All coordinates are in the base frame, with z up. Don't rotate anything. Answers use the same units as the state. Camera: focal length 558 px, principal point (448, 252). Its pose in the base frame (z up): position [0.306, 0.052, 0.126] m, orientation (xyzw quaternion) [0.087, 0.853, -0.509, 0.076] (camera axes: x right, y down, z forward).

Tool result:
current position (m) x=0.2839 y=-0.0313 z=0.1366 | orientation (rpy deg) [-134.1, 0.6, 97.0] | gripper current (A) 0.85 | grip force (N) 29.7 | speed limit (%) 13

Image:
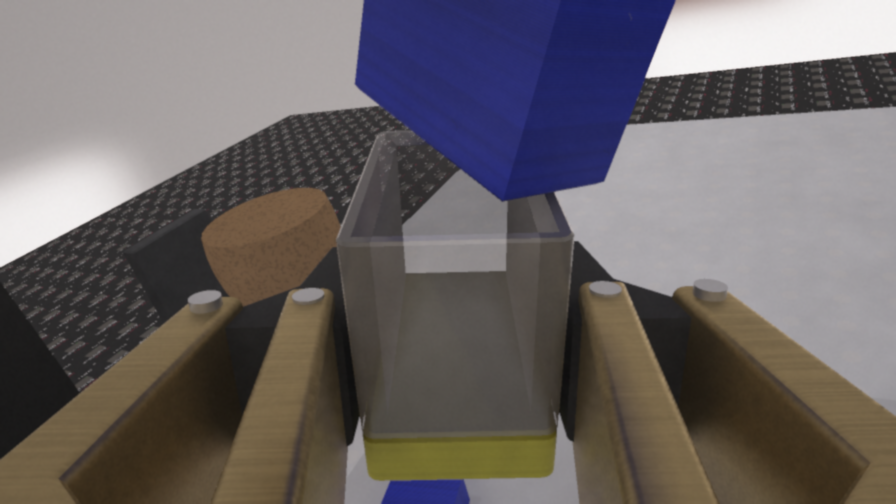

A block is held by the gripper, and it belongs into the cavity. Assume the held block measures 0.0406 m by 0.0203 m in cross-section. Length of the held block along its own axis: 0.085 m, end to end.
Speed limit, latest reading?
13%
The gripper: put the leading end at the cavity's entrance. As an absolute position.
x=0.2877 y=-0.0292 z=0.1318
